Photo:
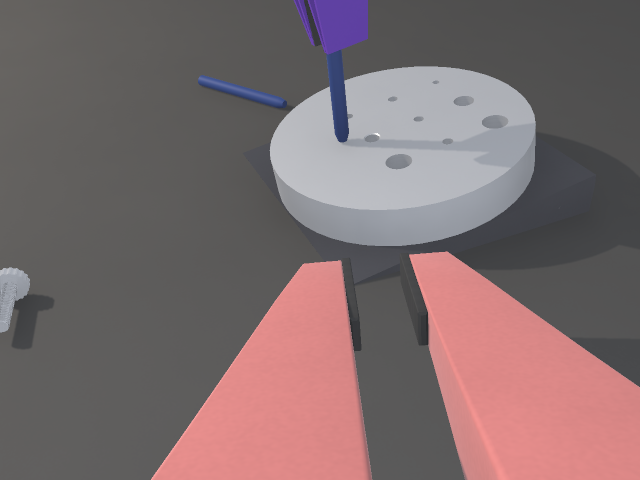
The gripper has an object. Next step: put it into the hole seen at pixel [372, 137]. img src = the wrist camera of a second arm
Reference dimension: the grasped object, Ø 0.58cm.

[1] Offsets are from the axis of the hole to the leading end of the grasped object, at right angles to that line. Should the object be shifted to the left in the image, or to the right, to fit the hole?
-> It should be shifted to the right.

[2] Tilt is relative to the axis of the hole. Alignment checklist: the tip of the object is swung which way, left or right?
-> left

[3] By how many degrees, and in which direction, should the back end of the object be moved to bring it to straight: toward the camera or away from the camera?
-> 4°, away from the camera

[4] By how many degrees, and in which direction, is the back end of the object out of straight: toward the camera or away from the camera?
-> 4°, toward the camera
